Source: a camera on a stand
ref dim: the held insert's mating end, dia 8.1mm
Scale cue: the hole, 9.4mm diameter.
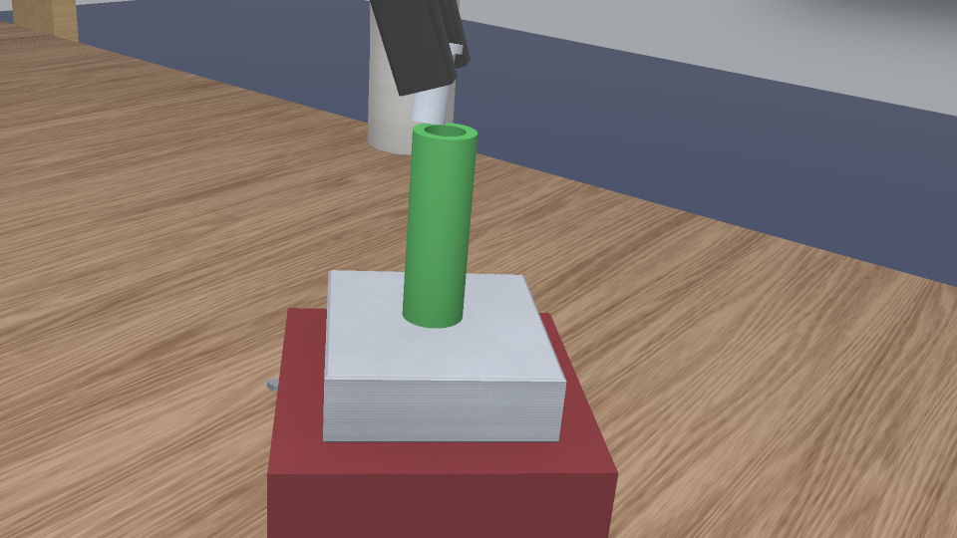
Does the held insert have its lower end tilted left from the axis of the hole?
Yes
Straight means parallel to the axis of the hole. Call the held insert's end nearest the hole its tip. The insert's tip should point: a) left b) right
b
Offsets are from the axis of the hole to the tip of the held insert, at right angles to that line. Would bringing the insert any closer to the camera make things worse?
No
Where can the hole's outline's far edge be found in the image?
(445, 125)
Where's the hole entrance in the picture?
(445, 130)
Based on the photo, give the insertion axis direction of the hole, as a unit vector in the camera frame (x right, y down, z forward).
[-0.08, 0.92, 0.39]
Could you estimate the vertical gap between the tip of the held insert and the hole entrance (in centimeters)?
0.09
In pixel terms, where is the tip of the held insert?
(427, 121)
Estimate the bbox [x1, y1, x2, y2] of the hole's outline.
[424, 125, 466, 136]
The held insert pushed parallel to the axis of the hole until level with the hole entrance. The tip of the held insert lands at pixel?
(427, 125)
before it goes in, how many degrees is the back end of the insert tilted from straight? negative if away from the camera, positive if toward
-9.8°
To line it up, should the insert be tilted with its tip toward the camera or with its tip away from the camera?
Tilt it 9.8° with its tip away from the camera.
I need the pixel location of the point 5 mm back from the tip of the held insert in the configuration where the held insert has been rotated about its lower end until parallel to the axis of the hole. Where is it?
(429, 99)
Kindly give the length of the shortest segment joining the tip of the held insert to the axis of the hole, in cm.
0.52
